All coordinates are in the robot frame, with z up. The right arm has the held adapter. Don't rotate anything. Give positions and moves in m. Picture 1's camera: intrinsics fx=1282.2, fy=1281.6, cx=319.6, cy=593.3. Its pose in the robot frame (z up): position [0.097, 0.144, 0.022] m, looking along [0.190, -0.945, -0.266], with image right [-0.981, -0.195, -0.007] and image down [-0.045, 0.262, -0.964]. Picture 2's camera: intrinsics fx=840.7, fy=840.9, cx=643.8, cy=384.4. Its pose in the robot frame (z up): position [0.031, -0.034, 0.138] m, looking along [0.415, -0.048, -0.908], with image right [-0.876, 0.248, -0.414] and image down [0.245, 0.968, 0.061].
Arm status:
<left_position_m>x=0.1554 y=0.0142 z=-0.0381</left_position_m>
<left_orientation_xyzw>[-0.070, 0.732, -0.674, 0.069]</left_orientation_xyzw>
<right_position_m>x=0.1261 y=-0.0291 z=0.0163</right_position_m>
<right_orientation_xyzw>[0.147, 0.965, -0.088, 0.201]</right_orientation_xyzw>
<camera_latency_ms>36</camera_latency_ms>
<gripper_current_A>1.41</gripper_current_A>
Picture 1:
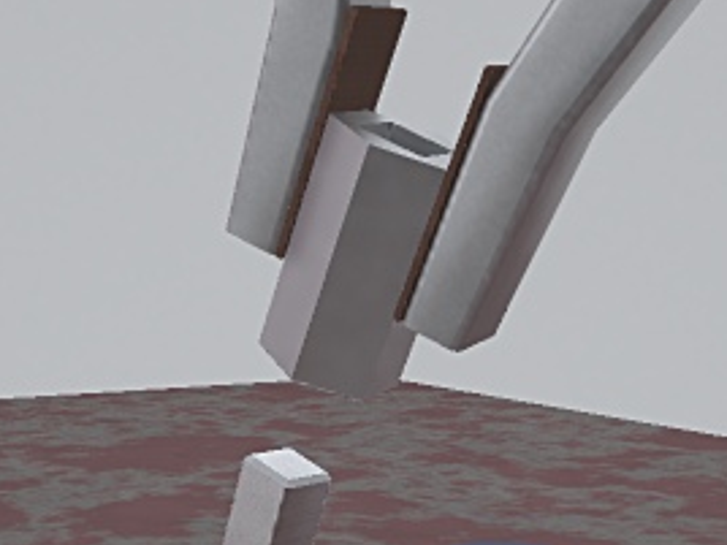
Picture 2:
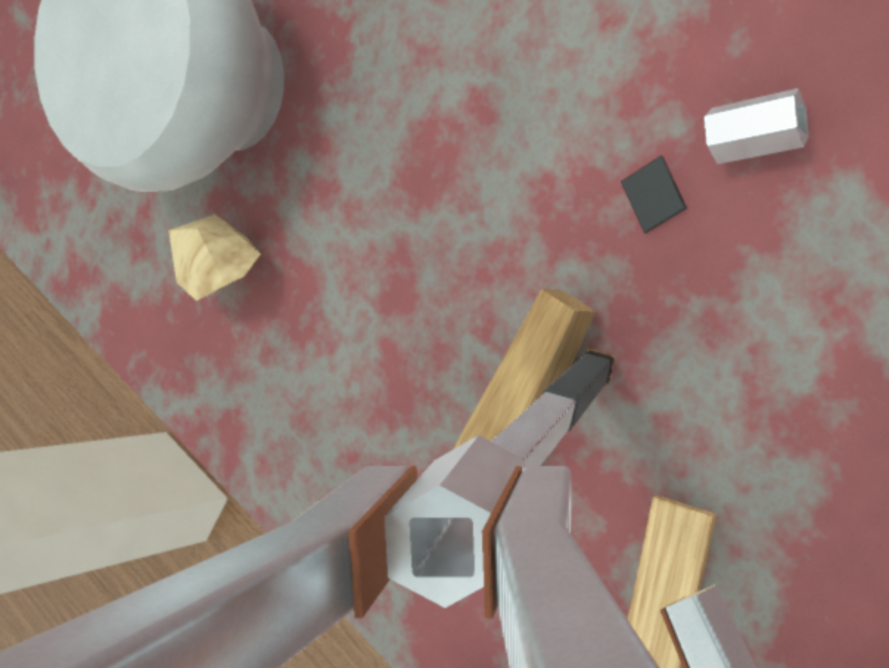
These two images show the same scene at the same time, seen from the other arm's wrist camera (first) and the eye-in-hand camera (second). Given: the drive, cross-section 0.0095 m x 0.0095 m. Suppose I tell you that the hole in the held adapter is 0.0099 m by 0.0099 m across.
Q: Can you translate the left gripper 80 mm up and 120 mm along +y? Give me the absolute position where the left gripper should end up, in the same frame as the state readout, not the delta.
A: x=0.1554 y=0.1342 z=0.0419
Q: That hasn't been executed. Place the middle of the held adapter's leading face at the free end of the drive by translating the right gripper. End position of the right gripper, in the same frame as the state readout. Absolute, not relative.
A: x=0.1319 y=-0.0299 z=0.0024
